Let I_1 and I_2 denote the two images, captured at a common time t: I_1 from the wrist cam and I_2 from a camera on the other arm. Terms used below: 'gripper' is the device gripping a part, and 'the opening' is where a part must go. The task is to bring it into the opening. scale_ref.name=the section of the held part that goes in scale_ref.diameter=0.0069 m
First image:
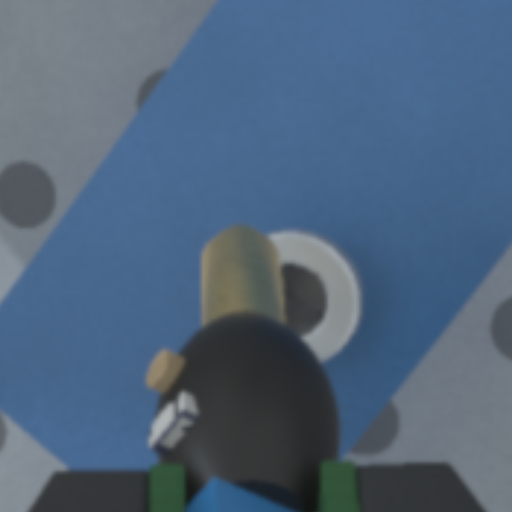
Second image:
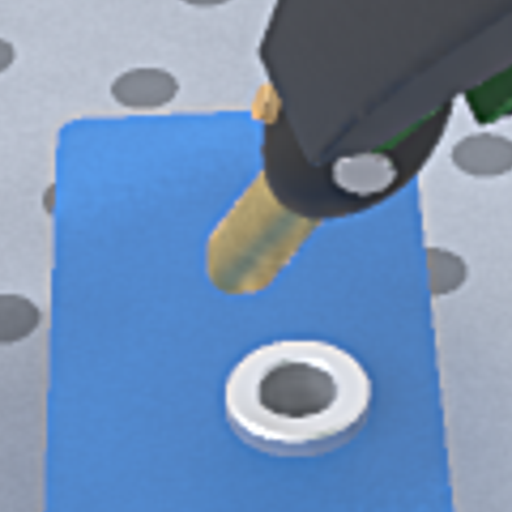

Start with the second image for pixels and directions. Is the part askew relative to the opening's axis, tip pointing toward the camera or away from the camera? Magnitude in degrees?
away, 14°

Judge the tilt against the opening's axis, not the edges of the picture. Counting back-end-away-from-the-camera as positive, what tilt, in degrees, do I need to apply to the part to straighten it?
14 degrees

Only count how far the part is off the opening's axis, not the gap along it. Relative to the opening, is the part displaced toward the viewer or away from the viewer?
Away from the viewer

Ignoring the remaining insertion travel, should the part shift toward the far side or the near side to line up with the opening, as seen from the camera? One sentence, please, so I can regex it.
It should shift toward the near side.

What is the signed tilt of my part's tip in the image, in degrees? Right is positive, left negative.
-28°
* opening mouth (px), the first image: (289, 301)
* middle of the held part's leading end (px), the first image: (240, 242)
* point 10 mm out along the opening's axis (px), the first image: (263, 320)
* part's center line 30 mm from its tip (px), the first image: (249, 468)
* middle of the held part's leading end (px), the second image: (227, 275)
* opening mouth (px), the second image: (297, 387)
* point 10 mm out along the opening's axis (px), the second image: (293, 307)
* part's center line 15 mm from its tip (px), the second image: (301, 184)
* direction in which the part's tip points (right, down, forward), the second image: [-0.46, 0.45, 0.77]
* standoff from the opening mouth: 0.0101 m
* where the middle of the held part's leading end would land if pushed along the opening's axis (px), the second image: (232, 356)
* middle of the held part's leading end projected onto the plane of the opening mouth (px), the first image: (268, 227)
